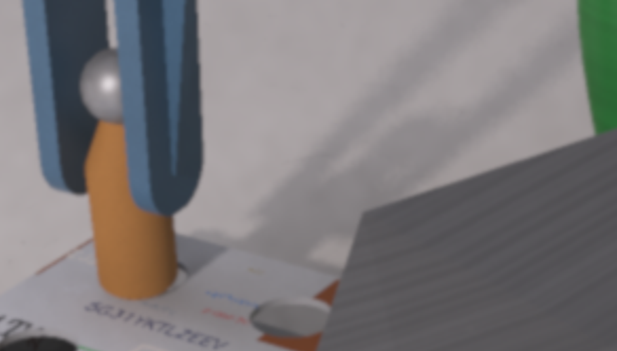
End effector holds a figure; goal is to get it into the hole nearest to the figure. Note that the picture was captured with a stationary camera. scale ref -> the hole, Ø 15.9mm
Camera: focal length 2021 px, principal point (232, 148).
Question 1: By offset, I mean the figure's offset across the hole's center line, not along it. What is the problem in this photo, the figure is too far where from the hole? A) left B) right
A
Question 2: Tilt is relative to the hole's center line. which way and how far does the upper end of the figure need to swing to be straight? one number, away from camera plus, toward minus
+12°
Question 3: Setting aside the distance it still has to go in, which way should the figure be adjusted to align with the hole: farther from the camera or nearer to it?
Farther
